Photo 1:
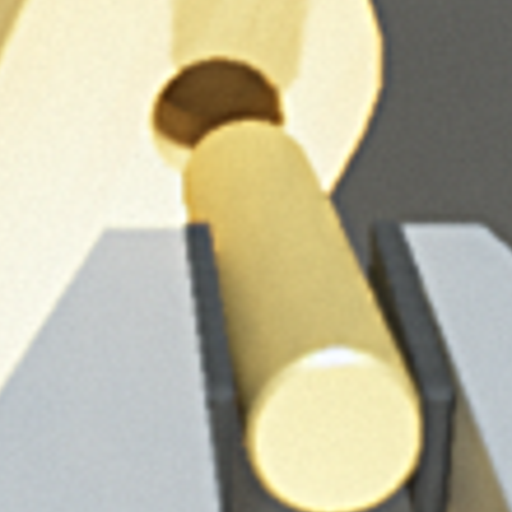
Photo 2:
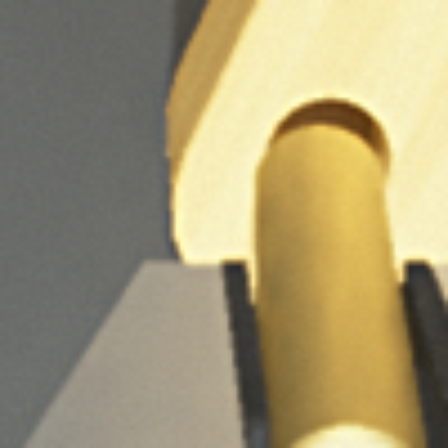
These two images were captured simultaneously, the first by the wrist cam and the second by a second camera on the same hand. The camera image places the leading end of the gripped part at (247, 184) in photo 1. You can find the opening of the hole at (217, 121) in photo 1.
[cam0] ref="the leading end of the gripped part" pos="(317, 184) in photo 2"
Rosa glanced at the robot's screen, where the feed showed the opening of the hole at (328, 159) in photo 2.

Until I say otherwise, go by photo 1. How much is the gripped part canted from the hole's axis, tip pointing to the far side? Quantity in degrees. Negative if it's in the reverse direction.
6
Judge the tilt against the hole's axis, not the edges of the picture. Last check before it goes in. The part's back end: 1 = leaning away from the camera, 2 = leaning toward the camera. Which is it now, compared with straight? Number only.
2
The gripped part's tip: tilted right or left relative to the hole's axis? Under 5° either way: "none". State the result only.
none
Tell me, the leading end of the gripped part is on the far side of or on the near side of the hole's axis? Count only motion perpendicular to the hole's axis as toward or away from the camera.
far side
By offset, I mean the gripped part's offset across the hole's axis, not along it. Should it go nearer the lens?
Yes
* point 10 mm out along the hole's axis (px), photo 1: (224, 175)
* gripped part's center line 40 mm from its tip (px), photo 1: (322, 396)
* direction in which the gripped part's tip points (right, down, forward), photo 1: [-0.05, -0.35, 0.94]
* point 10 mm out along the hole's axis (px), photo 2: (340, 197)
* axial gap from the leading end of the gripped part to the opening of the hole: 9.6 mm
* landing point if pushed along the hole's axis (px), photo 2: (307, 148)
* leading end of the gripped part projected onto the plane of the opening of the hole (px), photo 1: (239, 133)
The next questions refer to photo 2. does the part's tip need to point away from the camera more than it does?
yes
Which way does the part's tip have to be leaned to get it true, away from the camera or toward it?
Away
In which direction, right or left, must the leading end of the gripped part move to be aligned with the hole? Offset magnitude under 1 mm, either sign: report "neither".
right
